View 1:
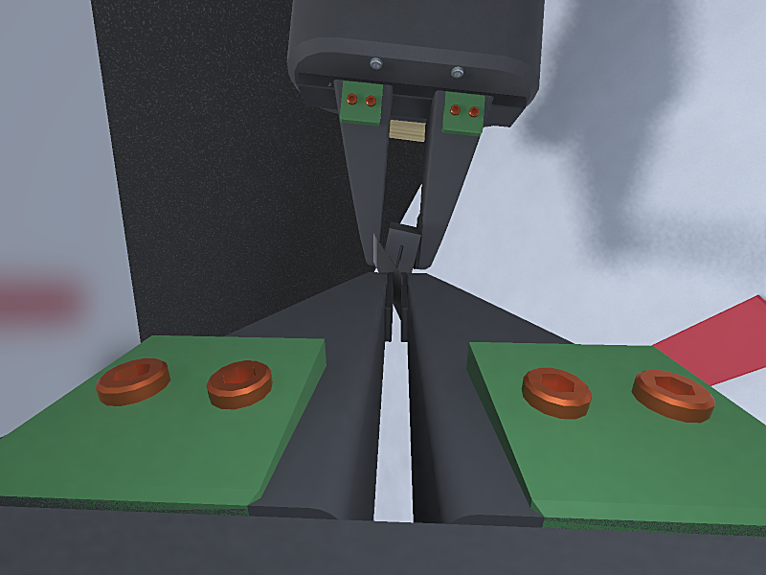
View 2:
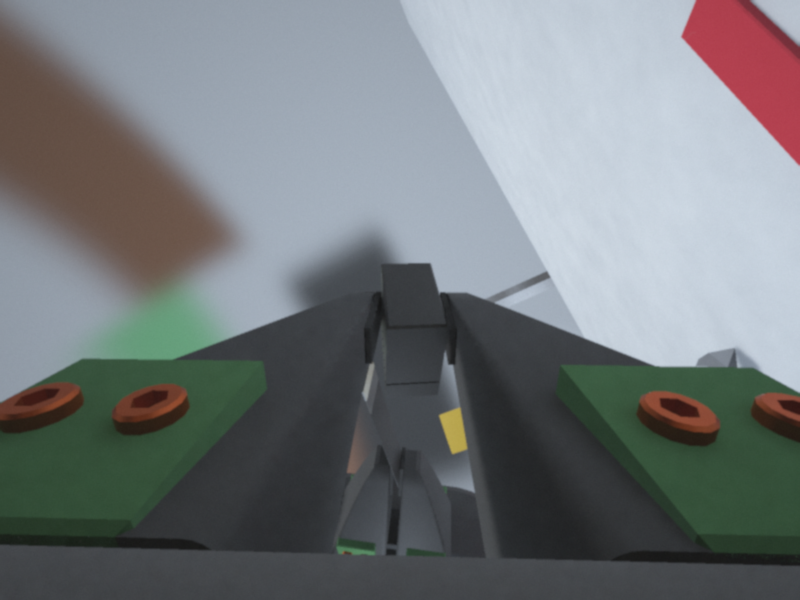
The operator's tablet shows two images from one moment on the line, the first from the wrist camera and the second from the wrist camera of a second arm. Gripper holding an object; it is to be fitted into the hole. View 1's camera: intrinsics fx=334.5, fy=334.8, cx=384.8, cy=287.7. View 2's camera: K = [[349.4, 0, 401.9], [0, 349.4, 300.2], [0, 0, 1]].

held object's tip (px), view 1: (373, 247)
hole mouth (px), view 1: (398, 260)
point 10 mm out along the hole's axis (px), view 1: (398, 266)
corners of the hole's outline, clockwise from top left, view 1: (400, 245), (402, 246), (396, 274), (394, 273)
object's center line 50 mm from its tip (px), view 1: (395, 288)
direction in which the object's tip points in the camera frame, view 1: [-0.15, -0.33, 0.93]
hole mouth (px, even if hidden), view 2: (406, 359)
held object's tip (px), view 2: (366, 373)
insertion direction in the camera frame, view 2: [0.04, -0.77, -0.63]
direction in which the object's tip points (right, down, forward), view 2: [-0.15, -0.76, -0.63]
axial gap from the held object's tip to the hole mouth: 1.3 mm
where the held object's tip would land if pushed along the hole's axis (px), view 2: (366, 370)
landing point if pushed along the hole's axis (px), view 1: (374, 247)
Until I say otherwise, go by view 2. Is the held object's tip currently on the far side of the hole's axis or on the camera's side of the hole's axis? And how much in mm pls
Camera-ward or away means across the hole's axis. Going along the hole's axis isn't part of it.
camera's side, 4.0 mm
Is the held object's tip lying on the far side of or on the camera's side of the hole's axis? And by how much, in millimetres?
camera's side, 4.0 mm
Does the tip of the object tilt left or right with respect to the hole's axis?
left
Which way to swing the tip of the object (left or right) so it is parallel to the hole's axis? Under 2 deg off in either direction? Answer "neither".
right
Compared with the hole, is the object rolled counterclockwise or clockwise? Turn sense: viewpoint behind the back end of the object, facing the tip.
counterclockwise
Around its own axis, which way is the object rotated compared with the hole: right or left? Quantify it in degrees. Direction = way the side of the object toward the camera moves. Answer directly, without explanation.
left, 11.9 deg
